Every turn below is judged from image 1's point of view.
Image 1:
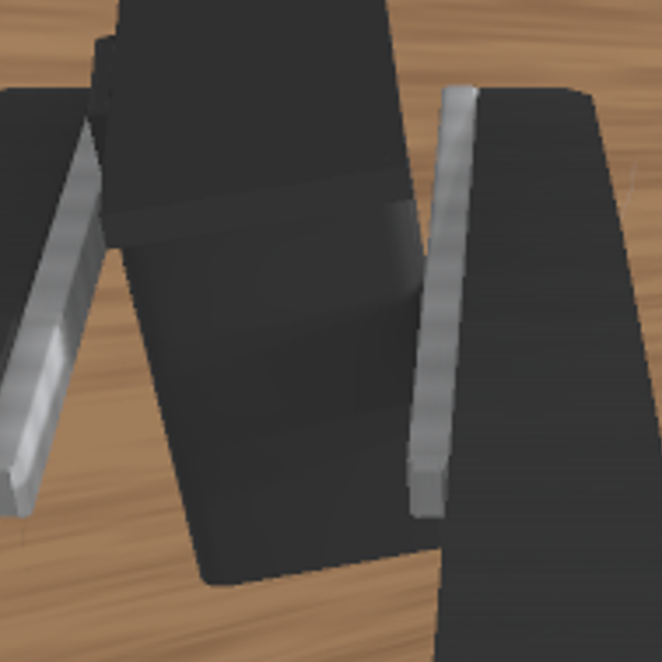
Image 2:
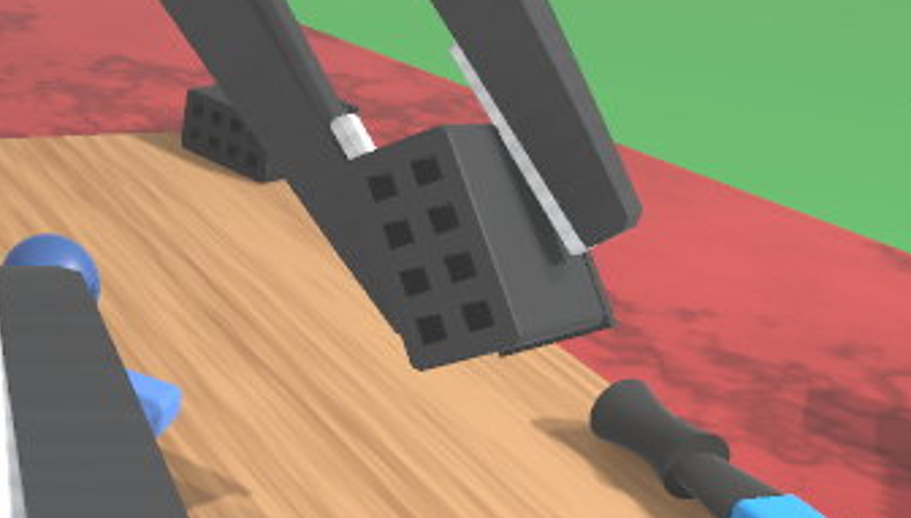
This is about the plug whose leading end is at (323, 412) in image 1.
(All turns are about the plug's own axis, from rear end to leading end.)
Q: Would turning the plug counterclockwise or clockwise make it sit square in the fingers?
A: clockwise
